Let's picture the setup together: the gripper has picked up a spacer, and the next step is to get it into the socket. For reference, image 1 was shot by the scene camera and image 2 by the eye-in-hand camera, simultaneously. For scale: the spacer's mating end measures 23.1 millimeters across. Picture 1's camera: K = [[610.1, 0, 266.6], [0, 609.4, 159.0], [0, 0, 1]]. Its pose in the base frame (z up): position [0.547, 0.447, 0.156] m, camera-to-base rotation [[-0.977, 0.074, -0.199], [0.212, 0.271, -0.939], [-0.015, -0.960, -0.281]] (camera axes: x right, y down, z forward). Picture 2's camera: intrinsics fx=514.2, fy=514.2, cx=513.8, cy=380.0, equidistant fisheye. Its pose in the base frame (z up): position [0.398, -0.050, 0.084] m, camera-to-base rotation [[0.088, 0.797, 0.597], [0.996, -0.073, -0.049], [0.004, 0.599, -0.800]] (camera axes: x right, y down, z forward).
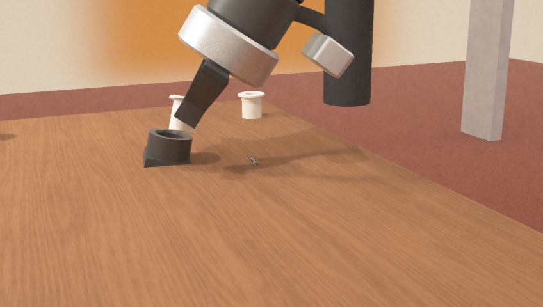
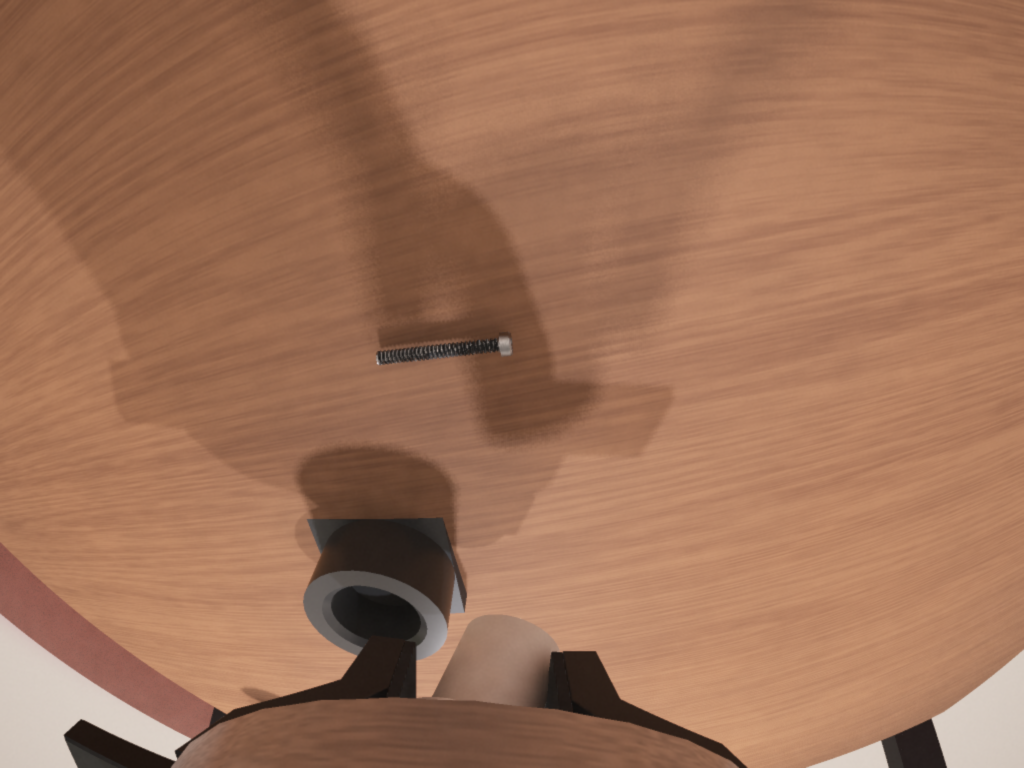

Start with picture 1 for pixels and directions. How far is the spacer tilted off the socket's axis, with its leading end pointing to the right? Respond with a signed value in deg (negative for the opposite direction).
-1
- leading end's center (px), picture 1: (182, 131)
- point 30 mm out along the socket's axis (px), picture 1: (176, 101)
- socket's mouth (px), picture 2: (373, 621)
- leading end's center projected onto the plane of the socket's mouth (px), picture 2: (512, 608)
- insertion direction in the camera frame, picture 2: [0.01, -0.42, 0.91]

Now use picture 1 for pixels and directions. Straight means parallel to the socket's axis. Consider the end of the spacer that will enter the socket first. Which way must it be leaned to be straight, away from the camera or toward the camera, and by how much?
Away from the camera, 16°
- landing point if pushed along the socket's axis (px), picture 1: (180, 145)
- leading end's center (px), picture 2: (511, 646)
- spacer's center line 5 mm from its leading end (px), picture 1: (183, 125)
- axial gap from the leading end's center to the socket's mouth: 1.20 cm
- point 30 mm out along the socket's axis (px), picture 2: (348, 716)

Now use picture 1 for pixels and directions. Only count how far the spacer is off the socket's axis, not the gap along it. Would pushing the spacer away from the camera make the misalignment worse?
No

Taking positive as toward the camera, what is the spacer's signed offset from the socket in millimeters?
+37.0 mm
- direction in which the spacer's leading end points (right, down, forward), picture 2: [0.29, -0.39, 0.88]
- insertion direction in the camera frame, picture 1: [-0.19, 0.95, 0.23]
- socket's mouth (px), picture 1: (171, 134)

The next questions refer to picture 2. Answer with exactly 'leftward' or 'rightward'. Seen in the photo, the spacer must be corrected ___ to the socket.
leftward
